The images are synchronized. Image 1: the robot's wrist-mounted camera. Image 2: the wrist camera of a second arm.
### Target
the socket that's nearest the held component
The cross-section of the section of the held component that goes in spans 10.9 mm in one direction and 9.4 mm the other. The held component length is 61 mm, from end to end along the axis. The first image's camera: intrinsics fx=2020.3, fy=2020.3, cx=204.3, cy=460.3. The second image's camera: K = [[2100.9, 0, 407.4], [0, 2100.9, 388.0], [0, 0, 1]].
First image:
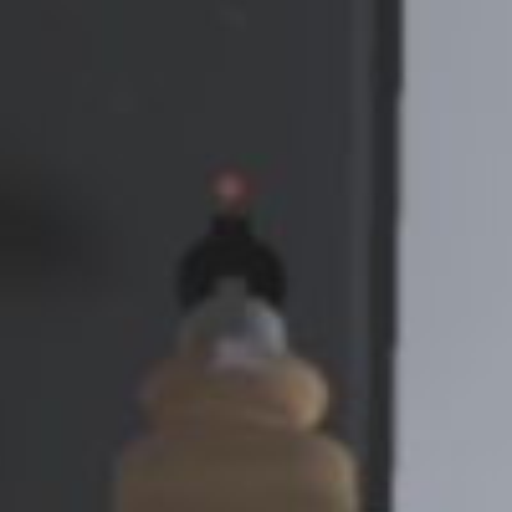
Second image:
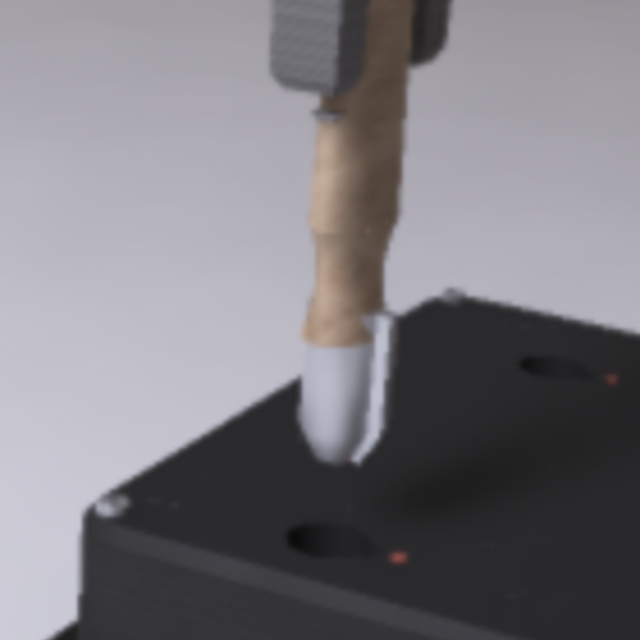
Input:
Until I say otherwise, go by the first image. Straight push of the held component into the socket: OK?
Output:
Yes. It's lined up and straight, so guide it straight in.
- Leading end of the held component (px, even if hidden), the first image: (231, 327)
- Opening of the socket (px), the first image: (230, 285)
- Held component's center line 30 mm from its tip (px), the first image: (233, 467)
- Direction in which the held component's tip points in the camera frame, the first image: [0.01, -0.41, 0.91]
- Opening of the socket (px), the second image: (328, 540)
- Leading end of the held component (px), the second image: (335, 455)
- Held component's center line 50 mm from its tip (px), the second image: (368, 47)
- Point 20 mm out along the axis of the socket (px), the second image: (340, 388)
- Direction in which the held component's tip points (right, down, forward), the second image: [-0.09, 0.93, 0.35]
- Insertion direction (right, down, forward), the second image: [-0.09, 0.93, 0.35]
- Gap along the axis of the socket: 1.14 cm
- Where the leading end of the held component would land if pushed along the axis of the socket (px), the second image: (328, 540)
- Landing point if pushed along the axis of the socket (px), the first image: (230, 285)
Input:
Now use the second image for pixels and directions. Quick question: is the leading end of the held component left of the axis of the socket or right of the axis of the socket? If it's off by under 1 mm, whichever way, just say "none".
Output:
none
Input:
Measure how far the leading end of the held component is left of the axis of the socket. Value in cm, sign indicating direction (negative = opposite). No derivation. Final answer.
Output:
0.00
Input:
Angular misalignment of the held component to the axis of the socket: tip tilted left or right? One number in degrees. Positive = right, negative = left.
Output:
0
